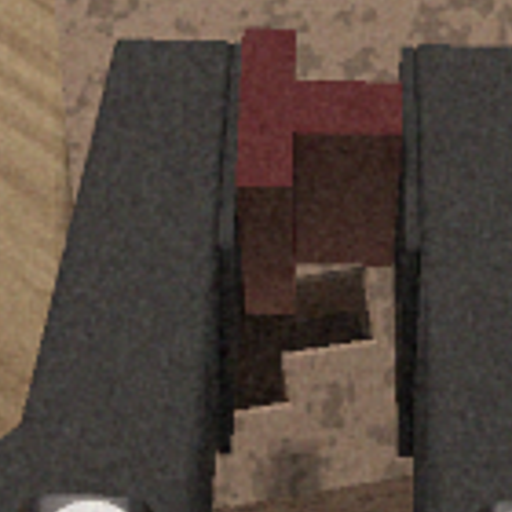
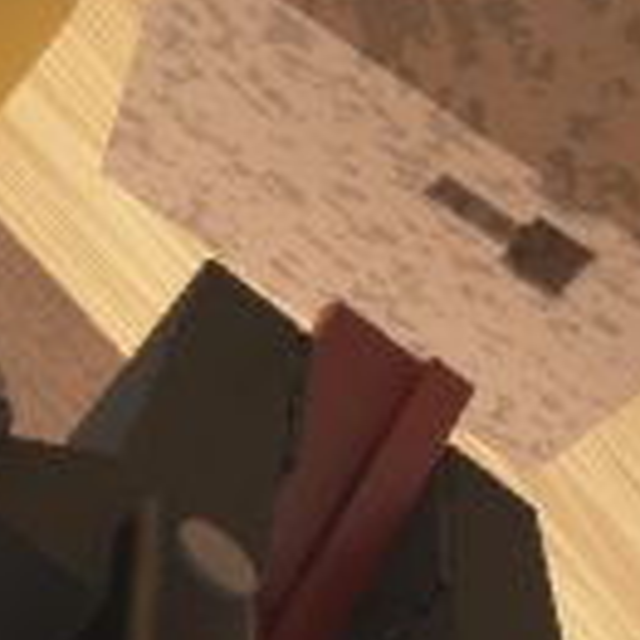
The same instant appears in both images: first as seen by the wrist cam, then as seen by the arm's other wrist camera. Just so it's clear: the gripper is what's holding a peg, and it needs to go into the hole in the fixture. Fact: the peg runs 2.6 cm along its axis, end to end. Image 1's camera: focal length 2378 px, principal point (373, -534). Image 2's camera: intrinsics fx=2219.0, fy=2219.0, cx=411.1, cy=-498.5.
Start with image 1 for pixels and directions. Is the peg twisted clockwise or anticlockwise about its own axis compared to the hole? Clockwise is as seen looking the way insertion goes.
clockwise

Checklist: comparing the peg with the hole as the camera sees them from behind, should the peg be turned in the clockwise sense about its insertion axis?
No

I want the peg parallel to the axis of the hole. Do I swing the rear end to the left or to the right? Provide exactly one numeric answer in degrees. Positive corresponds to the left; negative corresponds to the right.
-0.5

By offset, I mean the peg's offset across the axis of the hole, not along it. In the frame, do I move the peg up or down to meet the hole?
down

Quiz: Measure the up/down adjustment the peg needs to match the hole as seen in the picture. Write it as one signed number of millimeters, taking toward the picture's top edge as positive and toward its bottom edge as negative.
-2.8 mm

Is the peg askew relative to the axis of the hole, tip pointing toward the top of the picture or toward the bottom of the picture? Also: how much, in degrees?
down, 2.9°

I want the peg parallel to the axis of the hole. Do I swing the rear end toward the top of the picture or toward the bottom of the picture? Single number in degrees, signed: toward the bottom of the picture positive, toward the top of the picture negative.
2.9

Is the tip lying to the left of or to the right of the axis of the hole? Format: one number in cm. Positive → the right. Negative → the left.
0.21

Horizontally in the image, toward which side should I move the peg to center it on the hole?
The left.

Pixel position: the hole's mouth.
(290, 317)

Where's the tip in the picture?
(320, 241)

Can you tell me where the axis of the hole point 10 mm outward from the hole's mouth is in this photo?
(290, 282)

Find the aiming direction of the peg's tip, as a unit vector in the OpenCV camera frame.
[-0.02, 0.59, 0.81]

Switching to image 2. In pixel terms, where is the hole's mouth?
(505, 231)

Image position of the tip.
(392, 346)

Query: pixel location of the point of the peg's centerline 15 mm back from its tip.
(270, 549)

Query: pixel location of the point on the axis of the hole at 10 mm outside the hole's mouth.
(433, 356)

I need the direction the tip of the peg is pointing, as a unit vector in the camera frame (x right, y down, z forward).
[0.52, -0.68, 0.51]

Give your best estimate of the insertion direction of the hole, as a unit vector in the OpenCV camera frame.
[0.51, -0.66, 0.55]

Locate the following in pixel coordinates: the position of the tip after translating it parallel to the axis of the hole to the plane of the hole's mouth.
(468, 220)

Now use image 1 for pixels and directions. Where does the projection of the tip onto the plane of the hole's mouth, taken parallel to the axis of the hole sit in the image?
(319, 279)

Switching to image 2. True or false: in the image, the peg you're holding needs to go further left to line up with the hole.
False

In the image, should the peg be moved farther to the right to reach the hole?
Yes
